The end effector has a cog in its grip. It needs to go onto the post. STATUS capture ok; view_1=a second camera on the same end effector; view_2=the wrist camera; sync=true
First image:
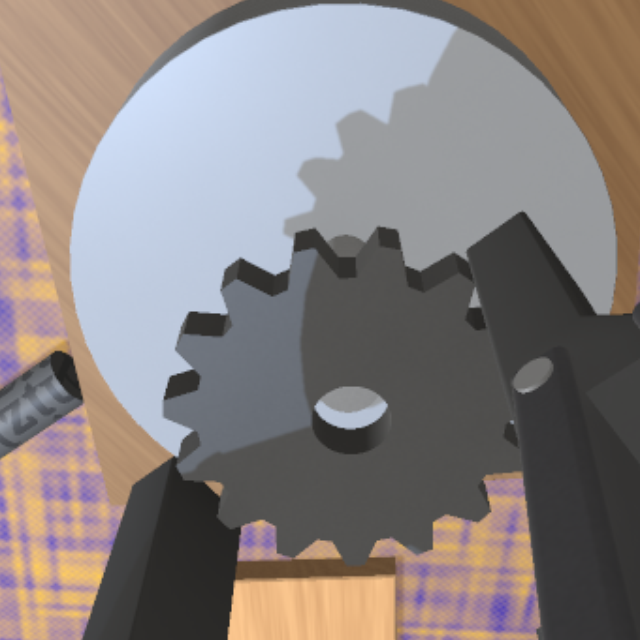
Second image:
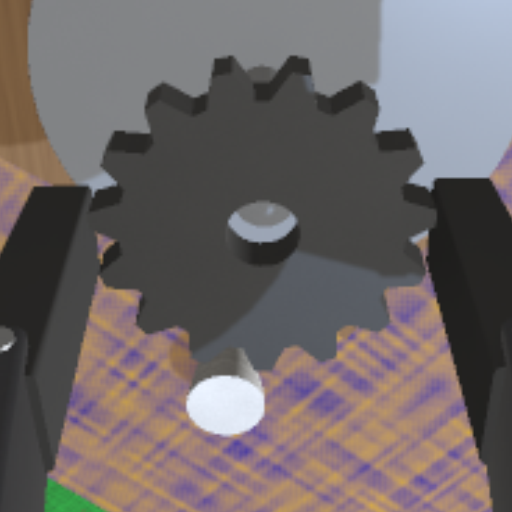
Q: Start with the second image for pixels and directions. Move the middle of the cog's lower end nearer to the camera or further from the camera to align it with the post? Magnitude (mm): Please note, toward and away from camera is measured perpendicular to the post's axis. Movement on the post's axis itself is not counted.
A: 0 mm
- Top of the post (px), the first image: (348,384)
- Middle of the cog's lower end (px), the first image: (350,396)
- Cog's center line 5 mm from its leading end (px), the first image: (351,412)
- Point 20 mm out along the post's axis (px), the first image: (349,453)
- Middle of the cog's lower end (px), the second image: (262,211)
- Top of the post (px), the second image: (264,200)
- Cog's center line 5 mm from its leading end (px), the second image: (262,227)
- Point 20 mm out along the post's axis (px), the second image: (266,263)
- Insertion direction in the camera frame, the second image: [-0.01, -0.55, 0.83]
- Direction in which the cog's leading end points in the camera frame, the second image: [-0.01, -0.55, 0.83]
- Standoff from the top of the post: 4 mm
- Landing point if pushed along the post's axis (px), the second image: (262,200)
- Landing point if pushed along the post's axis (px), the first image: (350,383)
